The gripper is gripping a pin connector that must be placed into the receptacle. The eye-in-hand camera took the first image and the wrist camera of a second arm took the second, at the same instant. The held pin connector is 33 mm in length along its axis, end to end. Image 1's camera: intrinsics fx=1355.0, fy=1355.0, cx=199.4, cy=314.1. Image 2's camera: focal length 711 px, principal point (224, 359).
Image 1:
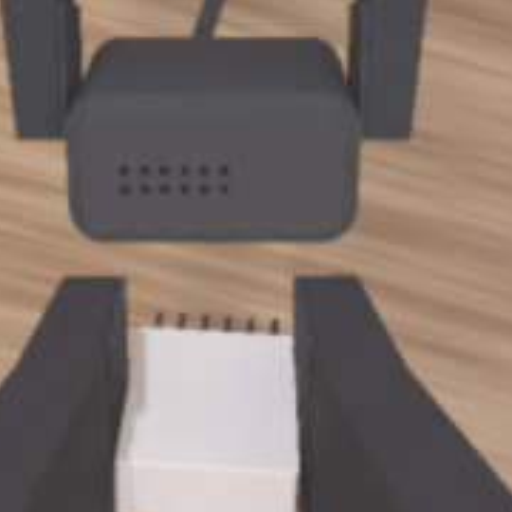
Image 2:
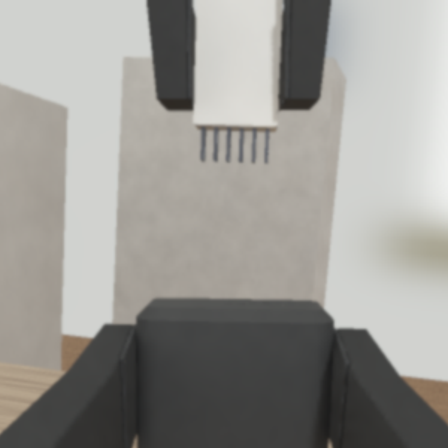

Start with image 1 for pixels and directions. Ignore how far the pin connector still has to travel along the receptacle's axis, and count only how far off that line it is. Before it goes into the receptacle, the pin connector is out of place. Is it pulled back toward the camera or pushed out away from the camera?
Pushed out
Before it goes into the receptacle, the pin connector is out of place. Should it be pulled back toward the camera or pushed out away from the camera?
Pulled back
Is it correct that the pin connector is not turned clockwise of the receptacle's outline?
No
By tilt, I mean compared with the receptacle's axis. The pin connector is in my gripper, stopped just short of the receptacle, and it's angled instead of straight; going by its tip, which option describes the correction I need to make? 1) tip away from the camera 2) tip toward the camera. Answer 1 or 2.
1
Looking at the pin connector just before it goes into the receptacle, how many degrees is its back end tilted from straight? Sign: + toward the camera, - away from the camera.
-2.9°
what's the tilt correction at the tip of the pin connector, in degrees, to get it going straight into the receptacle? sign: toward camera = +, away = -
-2.9°
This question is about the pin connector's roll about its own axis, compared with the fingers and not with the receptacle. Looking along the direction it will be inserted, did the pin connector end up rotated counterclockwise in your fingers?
No
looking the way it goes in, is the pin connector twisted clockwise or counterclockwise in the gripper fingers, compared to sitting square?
clockwise
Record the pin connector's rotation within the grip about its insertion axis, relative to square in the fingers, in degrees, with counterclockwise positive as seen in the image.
-3.1°
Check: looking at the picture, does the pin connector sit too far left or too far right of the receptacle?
Too far right
